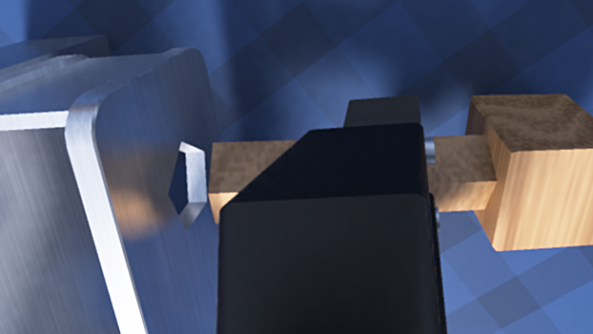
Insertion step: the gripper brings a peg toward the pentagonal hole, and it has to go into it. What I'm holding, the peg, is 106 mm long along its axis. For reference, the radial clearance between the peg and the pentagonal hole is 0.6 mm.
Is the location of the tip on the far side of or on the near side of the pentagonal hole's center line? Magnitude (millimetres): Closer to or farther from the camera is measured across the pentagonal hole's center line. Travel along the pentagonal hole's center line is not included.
far side, 1 mm

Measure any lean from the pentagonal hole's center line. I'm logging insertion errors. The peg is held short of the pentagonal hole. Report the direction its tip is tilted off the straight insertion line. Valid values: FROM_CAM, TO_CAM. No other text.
TO_CAM

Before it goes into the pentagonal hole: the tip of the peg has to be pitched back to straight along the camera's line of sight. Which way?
Away from the lens

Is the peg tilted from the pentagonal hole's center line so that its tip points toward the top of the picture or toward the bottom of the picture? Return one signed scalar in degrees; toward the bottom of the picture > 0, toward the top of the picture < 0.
-0.8

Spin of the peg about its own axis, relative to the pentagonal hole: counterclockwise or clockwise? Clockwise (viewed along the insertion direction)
counterclockwise

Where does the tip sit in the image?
(216, 179)

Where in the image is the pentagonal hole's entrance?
(190, 183)

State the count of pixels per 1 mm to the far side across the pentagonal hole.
1.7

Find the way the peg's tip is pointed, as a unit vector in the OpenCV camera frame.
[-0.99, 0.01, -0.14]

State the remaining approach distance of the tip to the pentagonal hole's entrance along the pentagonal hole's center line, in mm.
7 mm

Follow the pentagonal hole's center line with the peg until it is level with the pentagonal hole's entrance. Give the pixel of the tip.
(192, 180)
